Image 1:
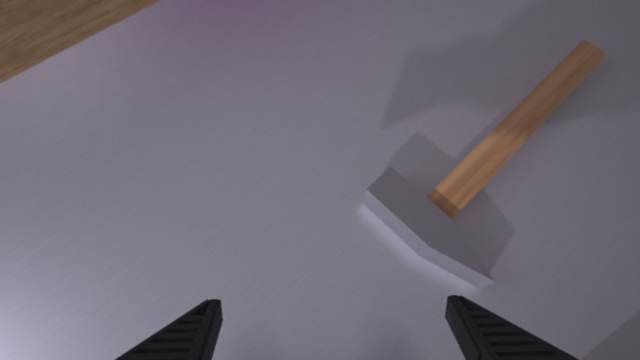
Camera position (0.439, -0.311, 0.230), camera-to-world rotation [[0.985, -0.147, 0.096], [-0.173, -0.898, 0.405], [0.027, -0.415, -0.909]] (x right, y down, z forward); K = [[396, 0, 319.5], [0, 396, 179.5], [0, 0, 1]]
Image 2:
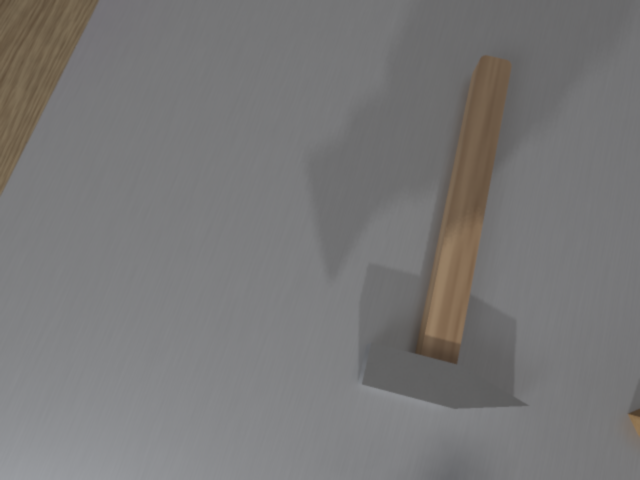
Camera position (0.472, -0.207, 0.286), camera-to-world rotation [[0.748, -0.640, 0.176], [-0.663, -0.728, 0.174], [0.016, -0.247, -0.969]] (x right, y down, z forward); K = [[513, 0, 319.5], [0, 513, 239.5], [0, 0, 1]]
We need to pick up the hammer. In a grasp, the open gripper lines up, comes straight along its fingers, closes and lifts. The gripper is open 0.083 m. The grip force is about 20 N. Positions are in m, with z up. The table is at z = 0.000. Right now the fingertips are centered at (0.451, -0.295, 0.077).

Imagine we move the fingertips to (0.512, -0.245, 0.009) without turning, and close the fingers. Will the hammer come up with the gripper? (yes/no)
yes

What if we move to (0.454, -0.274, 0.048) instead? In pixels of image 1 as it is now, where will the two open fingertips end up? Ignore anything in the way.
(237, 267) and (418, 265)

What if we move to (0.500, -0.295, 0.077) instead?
(353, 286) and (567, 283)

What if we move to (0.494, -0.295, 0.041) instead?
(331, 302) and (509, 299)

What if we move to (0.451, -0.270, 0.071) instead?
(220, 247) and (422, 244)

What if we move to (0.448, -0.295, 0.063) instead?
(221, 315) and (427, 311)

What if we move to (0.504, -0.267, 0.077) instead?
(346, 214) and (545, 212)

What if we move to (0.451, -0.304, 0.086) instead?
(218, 332) and (461, 328)
